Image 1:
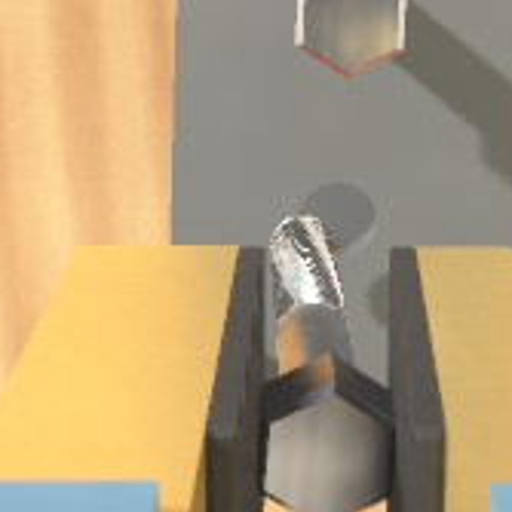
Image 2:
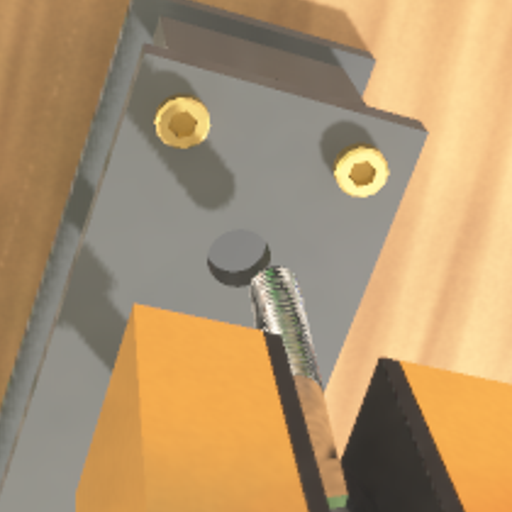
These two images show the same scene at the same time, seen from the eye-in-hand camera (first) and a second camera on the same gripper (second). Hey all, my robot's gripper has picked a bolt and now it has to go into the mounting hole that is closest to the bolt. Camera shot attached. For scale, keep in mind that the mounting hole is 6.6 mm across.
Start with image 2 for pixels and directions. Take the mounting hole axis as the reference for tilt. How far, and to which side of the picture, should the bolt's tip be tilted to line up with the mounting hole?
3° to the left
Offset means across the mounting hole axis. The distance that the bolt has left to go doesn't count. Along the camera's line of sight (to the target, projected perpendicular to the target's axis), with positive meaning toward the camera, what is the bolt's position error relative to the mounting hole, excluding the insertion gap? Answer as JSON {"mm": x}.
{"mm": -1}
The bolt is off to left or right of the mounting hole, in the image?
Right
